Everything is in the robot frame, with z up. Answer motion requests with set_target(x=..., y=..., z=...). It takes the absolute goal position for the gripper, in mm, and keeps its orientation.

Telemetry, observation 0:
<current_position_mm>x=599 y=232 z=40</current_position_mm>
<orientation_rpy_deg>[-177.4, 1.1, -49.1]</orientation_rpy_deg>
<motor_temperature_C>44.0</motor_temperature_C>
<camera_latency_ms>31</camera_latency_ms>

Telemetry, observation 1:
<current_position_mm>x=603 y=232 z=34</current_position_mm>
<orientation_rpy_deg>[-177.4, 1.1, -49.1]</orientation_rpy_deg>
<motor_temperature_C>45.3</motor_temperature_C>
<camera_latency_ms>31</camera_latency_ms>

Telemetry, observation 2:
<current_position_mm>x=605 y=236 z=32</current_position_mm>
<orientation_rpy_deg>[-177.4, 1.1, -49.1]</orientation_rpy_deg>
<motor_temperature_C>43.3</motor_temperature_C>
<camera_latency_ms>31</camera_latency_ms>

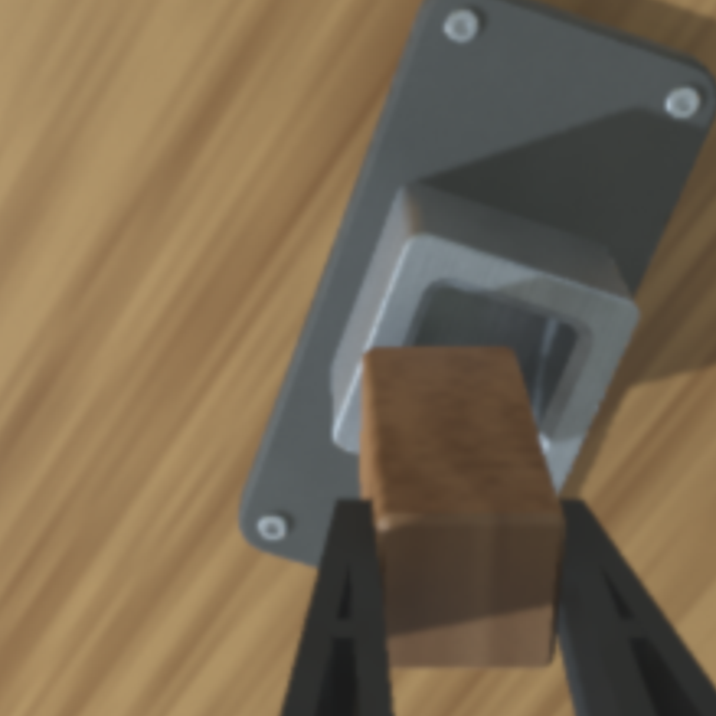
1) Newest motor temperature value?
43.3 C
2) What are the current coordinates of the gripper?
x=605 y=236 z=32
